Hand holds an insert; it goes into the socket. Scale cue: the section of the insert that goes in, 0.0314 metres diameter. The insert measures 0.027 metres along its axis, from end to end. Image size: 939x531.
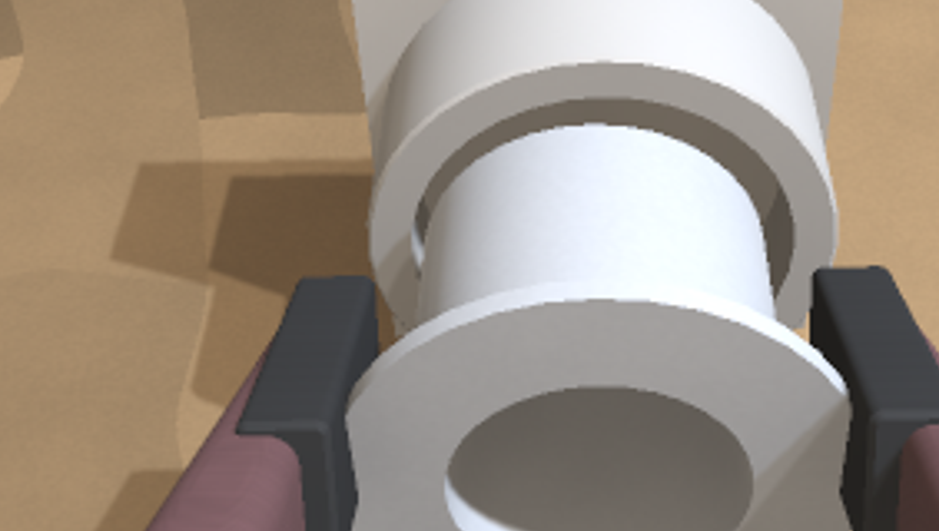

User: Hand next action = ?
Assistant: It's lined up and straight, so guide it straight in.
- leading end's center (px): (593, 258)
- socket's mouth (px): (602, 250)
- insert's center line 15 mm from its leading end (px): (596, 378)
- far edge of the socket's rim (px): (606, 380)
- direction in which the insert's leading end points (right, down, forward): [0.00, -0.65, 0.76]
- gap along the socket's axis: 2.3 mm
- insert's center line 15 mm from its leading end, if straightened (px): (597, 378)
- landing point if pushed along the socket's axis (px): (593, 242)
